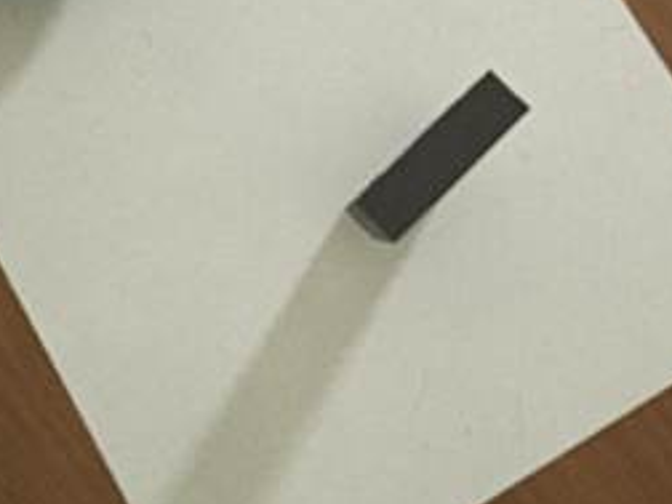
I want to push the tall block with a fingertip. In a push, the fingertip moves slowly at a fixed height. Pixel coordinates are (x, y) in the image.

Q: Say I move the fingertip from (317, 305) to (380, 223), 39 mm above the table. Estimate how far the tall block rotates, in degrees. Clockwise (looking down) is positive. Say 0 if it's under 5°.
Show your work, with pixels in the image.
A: In the image, it goes mostly up.
The center of mass is at (423, 166).
The push's line passes through the center of mass.
Pushing up, through the center of mass, slides it with almost no turn.
Answer: 0
